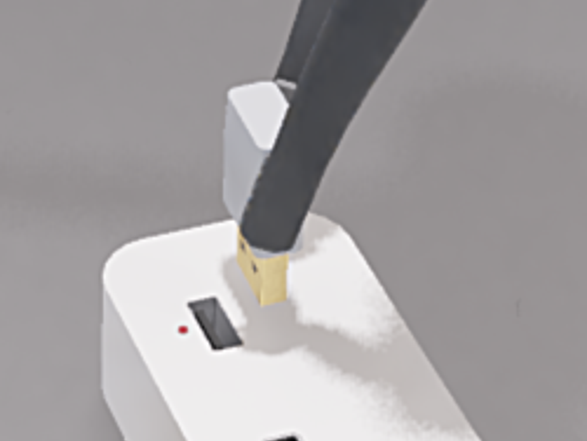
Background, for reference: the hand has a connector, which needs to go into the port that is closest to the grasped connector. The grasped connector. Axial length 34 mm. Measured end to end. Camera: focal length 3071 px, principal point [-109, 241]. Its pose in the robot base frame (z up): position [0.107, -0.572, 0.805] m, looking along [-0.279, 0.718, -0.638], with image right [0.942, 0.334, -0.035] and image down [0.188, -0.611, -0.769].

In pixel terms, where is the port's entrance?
[214, 323]
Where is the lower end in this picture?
[261, 280]
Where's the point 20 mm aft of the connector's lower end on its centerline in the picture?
[264, 186]
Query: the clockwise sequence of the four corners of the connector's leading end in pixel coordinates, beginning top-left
[234, 259], [261, 253], [287, 301], [260, 307]
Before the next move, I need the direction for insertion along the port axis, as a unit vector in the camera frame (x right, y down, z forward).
[0.04, 0.77, 0.64]
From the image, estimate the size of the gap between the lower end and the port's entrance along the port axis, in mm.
6.6
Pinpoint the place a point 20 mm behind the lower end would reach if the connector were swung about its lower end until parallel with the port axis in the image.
[266, 183]
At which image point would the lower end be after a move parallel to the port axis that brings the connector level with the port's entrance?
[259, 311]
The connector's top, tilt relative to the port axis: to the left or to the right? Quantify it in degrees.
0.8 deg left
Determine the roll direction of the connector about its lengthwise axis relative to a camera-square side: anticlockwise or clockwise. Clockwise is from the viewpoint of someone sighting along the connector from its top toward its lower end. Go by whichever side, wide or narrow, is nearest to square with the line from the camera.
anticlockwise
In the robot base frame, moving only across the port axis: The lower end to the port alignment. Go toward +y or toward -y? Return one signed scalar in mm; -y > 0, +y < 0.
5.2
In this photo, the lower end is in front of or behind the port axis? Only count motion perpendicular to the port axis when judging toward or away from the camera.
behind
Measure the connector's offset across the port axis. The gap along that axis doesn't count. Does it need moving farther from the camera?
No.
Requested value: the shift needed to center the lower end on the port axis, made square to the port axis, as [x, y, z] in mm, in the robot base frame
[-6.1, -5.2, 0.0]
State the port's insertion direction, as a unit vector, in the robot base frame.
[0.00, 0.00, -1.00]
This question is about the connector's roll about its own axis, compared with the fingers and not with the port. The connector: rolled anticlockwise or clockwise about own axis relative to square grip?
anticlockwise
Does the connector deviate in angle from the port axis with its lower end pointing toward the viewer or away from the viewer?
away
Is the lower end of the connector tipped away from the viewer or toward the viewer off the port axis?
away
